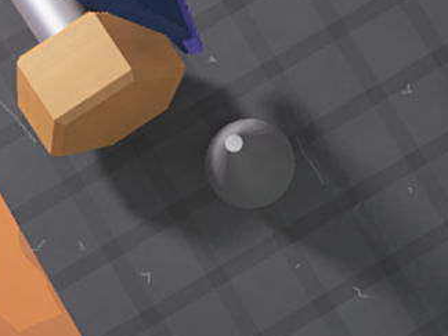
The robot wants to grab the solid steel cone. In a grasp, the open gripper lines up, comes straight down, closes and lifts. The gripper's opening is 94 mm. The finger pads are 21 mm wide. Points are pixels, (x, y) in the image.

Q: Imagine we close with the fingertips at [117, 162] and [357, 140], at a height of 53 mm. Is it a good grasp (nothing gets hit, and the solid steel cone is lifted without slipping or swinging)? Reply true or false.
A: true
